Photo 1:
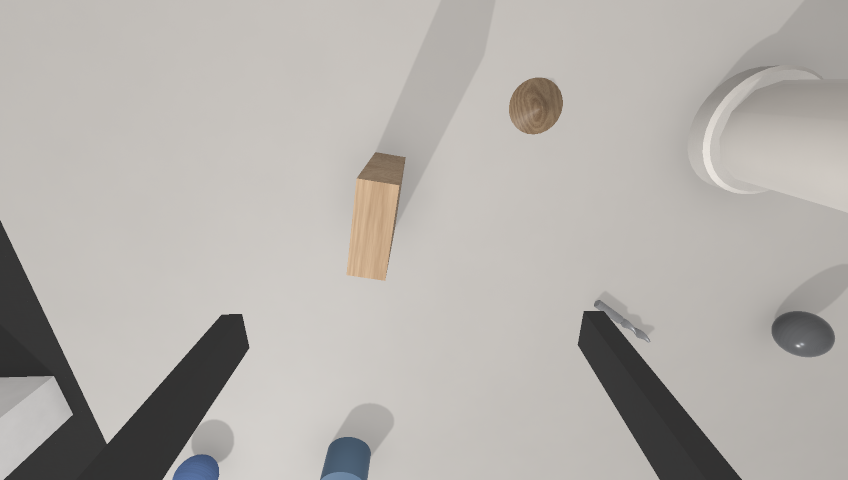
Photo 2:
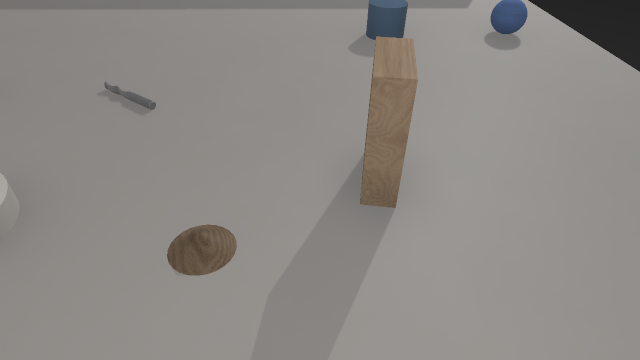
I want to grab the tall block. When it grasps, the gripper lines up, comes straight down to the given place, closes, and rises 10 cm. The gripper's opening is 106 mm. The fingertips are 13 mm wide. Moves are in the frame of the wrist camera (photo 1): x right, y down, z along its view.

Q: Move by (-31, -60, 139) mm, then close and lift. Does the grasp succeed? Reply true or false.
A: true

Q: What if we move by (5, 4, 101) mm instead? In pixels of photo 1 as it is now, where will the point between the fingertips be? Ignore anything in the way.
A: (426, 294)

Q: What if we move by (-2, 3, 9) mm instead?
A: (408, 331)

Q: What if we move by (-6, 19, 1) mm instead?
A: (395, 387)

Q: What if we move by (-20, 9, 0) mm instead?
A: (351, 355)

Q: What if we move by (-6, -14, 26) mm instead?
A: (401, 276)

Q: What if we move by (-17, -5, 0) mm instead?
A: (359, 313)

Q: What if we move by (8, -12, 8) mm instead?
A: (437, 286)

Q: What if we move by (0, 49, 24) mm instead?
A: (415, 441)
